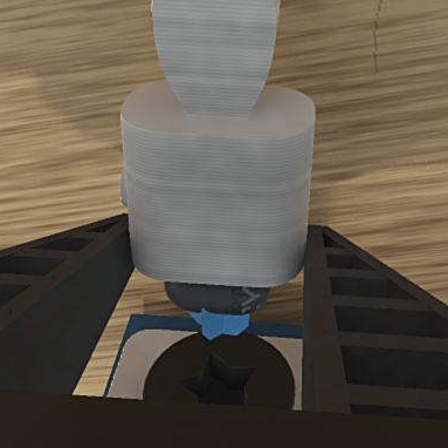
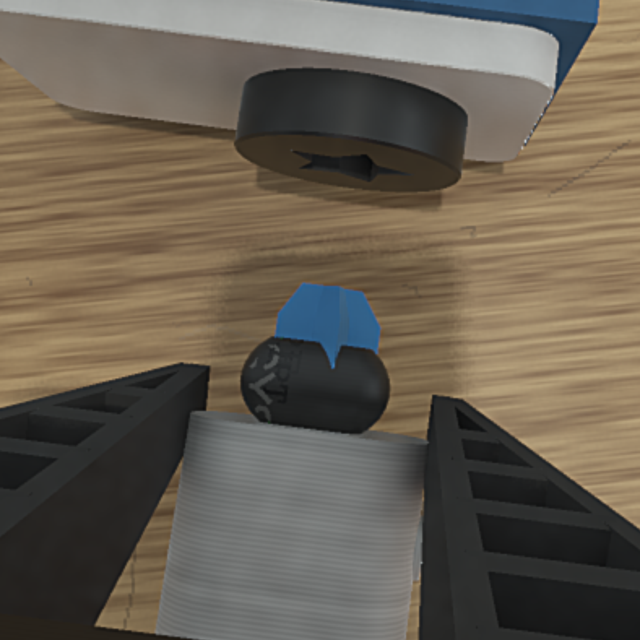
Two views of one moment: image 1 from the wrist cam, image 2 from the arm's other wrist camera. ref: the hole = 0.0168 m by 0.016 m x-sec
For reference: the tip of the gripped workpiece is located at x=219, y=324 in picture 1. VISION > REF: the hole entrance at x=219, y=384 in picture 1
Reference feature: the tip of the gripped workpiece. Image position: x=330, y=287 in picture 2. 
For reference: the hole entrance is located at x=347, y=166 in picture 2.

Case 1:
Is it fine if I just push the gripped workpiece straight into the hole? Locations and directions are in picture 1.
Yes. It's lined up and straight, so push it straight in.
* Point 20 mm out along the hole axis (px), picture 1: x=219, y=308
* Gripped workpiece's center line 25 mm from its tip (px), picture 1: x=219, y=215
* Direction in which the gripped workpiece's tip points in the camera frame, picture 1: [-0.04, 0.89, 0.46]
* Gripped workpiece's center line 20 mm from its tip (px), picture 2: x=308, y=445
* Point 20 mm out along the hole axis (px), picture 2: x=326, y=317
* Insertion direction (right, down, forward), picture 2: [0.13, -0.98, 0.16]
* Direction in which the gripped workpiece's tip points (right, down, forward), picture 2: [0.13, -0.98, 0.16]
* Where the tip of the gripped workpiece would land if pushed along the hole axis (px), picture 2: x=347, y=166
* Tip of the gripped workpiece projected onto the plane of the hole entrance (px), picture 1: x=219, y=384
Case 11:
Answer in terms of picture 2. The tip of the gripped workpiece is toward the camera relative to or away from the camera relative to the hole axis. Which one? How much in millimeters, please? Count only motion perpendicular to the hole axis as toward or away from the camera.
0.0 mm
